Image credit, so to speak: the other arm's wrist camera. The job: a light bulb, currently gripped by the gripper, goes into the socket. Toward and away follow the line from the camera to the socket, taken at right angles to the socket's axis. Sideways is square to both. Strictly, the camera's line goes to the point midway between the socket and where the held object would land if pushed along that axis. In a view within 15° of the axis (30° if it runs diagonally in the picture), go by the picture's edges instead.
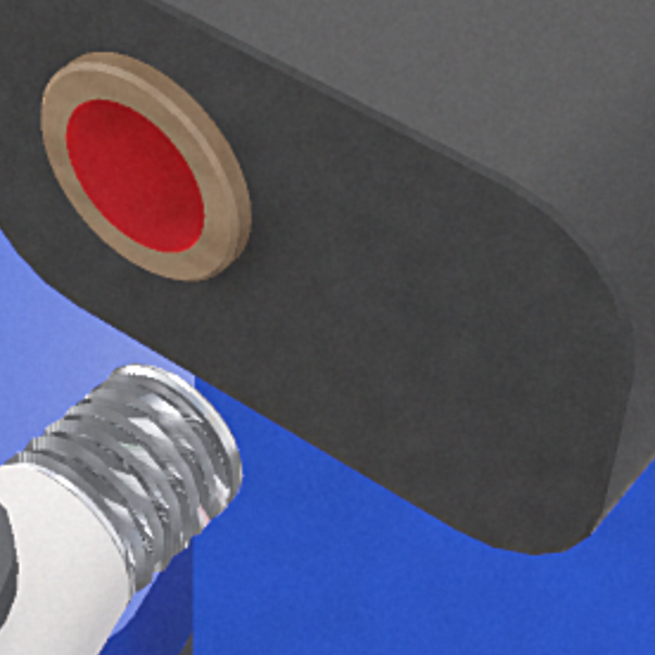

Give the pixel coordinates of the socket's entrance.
[134, 177]
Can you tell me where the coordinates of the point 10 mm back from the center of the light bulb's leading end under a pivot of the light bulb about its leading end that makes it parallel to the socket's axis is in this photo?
[76, 527]
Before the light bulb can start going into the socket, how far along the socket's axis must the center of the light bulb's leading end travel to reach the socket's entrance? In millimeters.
16 mm
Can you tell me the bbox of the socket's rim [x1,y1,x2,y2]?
[65, 99, 204, 252]
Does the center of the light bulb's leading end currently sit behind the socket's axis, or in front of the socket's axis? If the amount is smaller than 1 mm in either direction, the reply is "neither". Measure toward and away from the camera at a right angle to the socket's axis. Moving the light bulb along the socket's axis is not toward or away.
in front
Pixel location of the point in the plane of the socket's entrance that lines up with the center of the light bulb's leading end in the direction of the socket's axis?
[323, 296]
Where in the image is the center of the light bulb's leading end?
[176, 433]
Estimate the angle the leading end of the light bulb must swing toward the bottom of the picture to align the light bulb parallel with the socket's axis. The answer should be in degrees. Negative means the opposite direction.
-1
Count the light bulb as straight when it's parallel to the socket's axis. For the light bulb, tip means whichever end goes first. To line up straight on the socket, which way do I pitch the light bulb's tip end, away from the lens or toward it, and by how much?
Toward the lens, 2°
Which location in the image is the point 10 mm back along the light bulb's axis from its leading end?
[76, 523]
